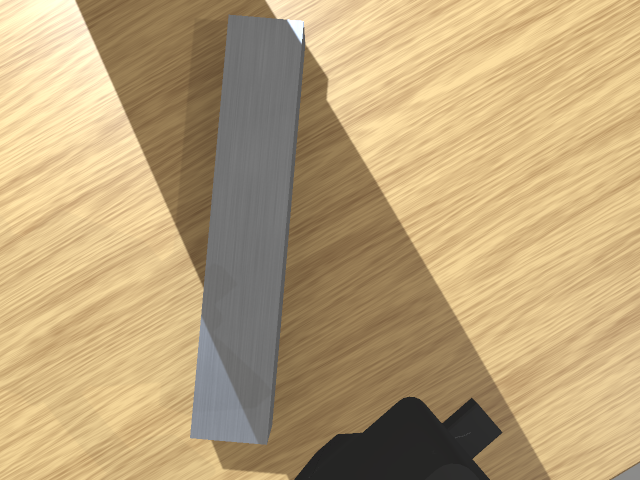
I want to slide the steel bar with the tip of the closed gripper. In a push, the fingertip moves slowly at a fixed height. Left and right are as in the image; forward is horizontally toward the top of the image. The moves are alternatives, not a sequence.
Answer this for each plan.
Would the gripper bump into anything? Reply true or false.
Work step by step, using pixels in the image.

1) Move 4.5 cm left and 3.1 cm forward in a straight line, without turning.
Path of the gripper's tip: (333, 450) to (216, 370)
Height above the table: 6.6 cm to 6.6 cm
Nothing is in the way.
Answer: false

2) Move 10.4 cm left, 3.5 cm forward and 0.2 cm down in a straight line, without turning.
Path of the gripper's tip: (333, 450) to (67, 356)
Height above the table: 6.6 cm to 6.4 cm
Nothing is in the way.
Answer: false
